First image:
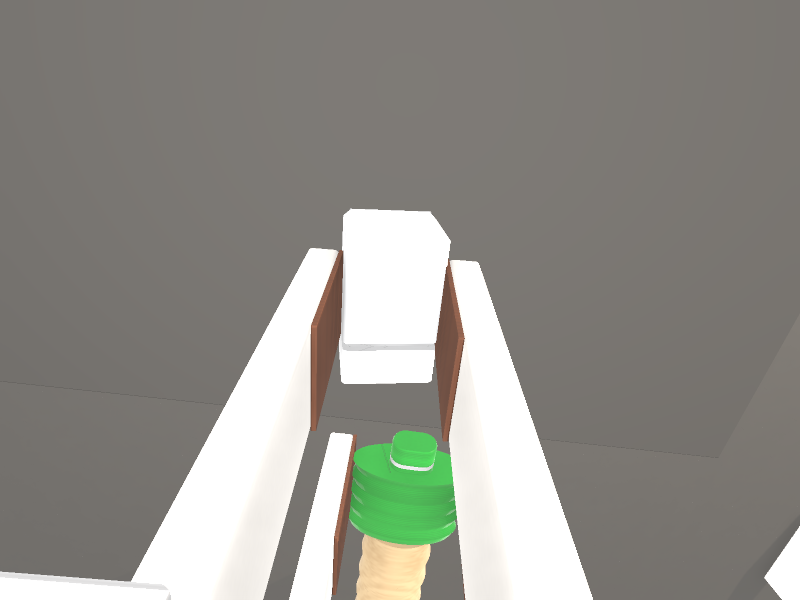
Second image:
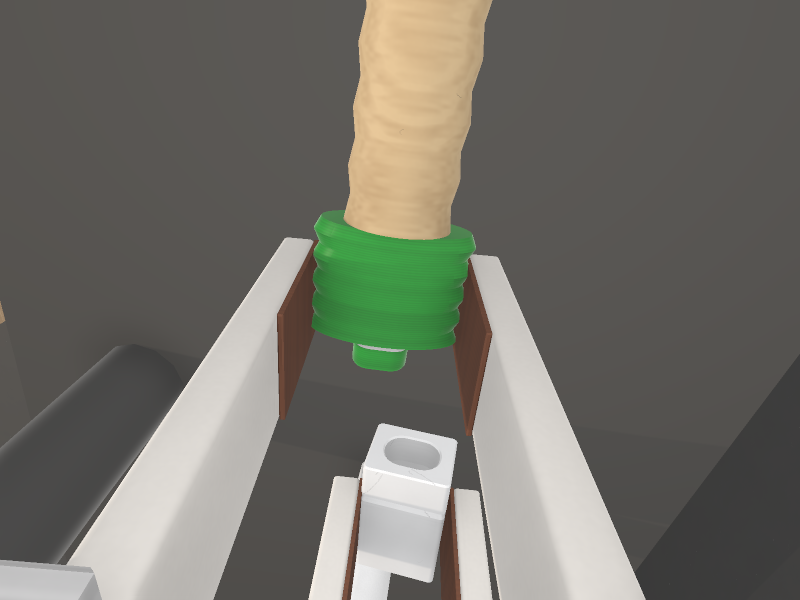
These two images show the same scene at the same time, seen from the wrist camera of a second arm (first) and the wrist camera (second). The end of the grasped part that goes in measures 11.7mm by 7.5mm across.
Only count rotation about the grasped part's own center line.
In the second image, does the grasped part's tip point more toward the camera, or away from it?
Away
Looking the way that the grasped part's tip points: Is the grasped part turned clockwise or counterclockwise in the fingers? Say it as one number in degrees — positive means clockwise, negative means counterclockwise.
0
